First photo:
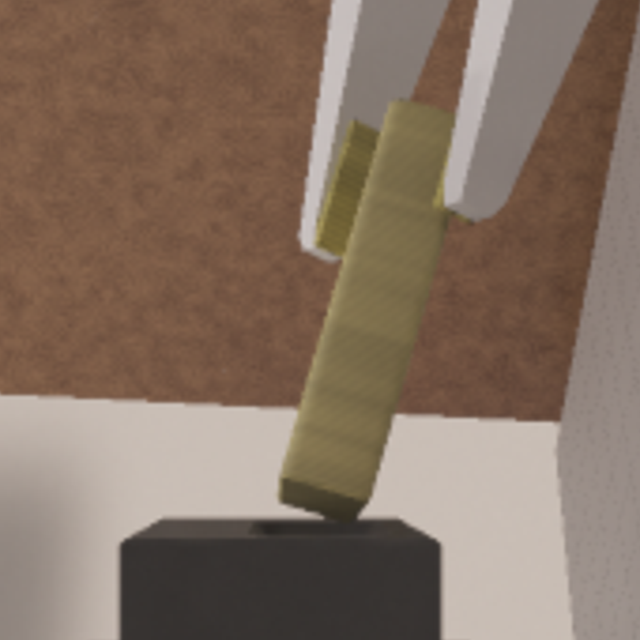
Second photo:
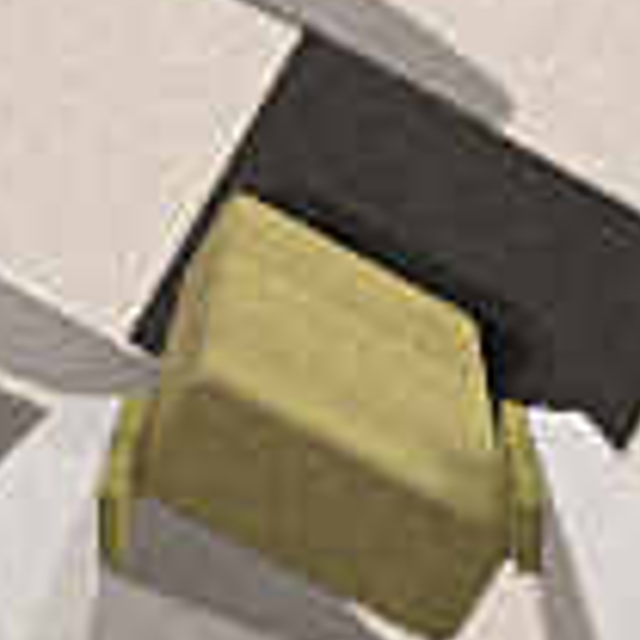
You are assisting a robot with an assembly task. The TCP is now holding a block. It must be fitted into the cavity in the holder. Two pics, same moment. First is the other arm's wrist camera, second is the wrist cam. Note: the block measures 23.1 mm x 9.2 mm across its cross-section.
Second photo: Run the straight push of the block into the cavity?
Not yet. Tilt the block's rear end 18.7° toward the top of the picture, pivoting on its tip. Move the block 3.9 mm right and 2.2 mm toward the bottom of the picture. Then push it straight in.

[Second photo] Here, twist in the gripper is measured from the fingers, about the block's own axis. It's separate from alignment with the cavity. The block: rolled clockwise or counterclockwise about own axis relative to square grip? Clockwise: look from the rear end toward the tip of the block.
clockwise

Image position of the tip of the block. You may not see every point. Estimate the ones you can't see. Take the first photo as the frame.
(319, 502)

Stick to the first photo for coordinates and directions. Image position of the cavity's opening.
(318, 527)

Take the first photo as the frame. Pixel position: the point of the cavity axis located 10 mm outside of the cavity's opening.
(318, 435)

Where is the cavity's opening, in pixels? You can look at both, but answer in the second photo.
(378, 328)

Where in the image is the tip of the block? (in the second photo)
(331, 301)

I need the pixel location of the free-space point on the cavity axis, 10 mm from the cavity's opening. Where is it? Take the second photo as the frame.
(380, 330)

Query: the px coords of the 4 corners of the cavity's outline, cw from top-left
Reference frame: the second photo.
(281, 199), (540, 345), (477, 460), (216, 312)

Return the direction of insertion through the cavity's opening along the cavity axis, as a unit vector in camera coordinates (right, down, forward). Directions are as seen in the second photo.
[-0.03, 0.12, 0.99]

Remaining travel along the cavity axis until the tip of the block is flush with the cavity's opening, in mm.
2.9 mm

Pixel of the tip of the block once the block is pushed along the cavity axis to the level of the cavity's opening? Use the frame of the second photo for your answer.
(331, 301)

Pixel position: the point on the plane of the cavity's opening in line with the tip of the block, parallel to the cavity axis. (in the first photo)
(319, 530)

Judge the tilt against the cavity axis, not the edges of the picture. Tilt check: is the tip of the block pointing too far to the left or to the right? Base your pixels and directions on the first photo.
left
